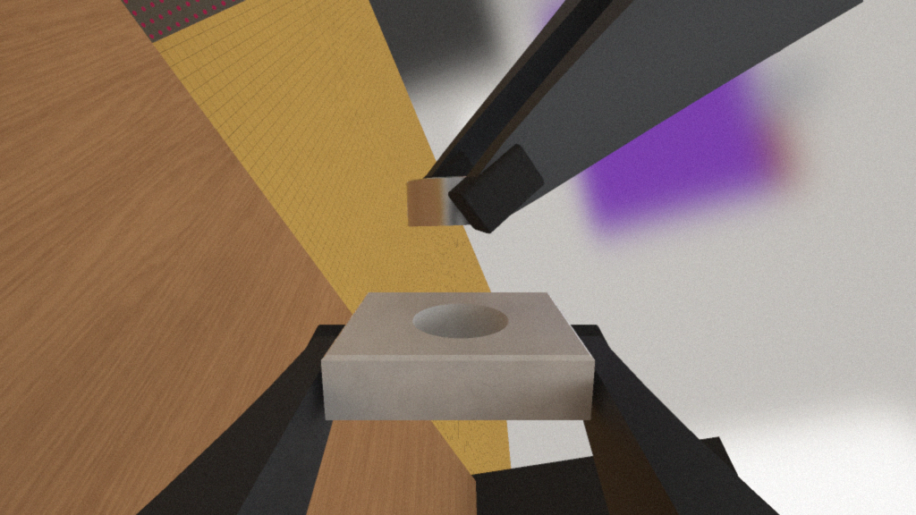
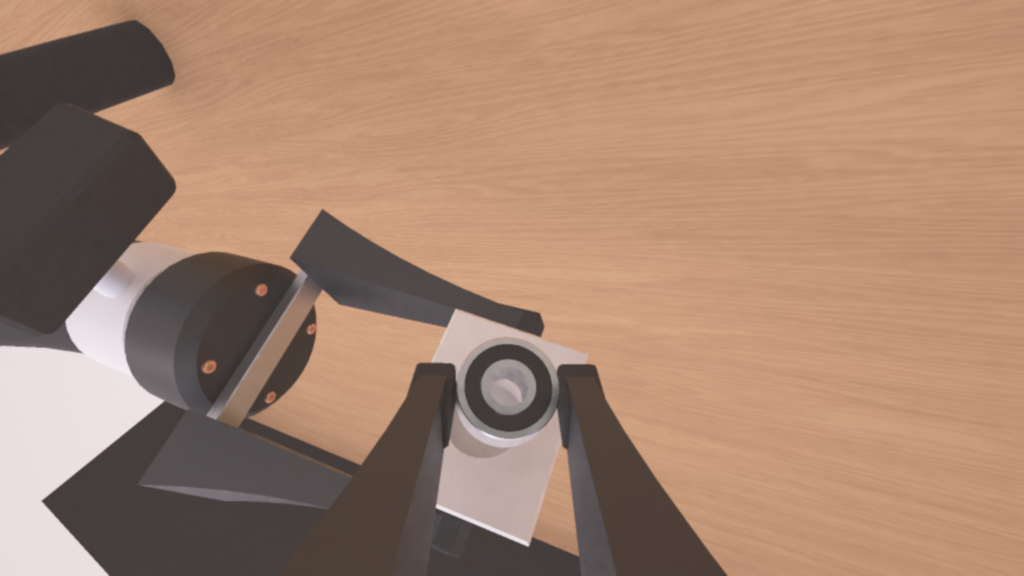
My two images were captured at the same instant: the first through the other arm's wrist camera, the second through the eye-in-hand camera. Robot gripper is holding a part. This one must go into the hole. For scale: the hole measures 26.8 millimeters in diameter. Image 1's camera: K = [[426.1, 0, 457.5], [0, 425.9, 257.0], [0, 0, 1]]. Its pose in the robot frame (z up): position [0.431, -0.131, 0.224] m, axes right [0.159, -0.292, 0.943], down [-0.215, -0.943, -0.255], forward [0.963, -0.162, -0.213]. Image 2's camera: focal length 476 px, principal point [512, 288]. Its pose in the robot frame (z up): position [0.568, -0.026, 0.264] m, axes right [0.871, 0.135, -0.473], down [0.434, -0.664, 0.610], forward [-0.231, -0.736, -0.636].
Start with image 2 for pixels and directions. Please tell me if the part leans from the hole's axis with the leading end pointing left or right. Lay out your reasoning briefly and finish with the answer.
Leading end at [503, 397]
10 mm back along its center line: [507, 388]
If it were straight, that would be at [502, 387]
The difference has a component of 5.2 px right
At about 3.92 px/mm, that's 5.2 / 3.92 = 1.3 mm
Its rear end leans asin(1.3 / 10) = 7° that way, so its leading end points left
=> Left
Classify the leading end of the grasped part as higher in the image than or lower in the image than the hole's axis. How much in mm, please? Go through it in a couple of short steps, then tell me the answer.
Leading end at [503, 397], hole at [484, 414]
Gap along the axis ≈ 25.7 mm
Pushed straight in, it lands at [505, 417]
Its miss has a component of 2.6 px down in the image
Scale that way ≈ 3.14 px/mm
Offset = 2.6 / 3.14 = 0.8 mm
=> Lower, 0.8 mm
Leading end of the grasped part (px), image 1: [454, 224]
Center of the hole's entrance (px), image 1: [460, 319]
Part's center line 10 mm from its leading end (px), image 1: [453, 189]
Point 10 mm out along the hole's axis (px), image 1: [460, 284]
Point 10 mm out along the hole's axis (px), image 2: [482, 407]
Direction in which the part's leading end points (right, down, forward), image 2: [-0.12, 0.44, 0.89]
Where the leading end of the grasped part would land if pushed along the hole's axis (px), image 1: [454, 310]
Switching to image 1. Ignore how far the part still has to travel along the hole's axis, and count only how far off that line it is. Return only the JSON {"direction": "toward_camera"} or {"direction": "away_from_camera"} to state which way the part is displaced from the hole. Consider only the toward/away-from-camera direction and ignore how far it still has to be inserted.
{"direction": "away_from_camera"}
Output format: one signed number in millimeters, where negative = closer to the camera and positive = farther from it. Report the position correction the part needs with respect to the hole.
-6.9
